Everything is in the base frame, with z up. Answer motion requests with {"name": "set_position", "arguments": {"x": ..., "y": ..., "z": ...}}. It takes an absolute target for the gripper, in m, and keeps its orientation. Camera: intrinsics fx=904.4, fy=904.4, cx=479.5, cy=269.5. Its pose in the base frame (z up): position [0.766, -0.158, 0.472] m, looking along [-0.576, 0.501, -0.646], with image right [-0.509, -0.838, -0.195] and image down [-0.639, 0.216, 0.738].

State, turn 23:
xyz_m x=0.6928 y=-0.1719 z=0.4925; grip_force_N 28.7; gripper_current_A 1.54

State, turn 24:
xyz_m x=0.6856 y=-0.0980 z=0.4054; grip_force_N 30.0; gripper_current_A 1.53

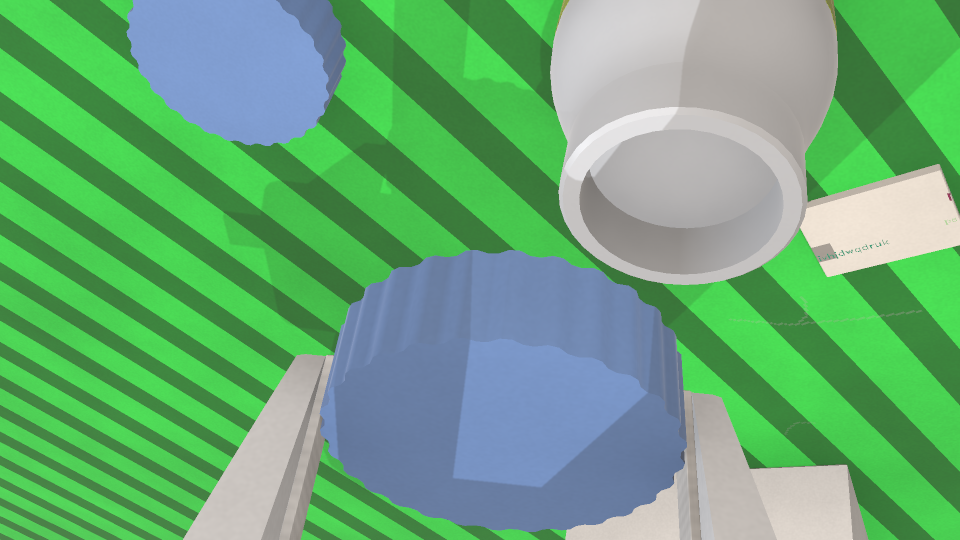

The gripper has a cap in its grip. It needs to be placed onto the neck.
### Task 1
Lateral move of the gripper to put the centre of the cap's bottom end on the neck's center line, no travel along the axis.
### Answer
{"name": "set_position", "arguments": {"x": 0.6716, "y": -0.1141, "z": 0.4054}}
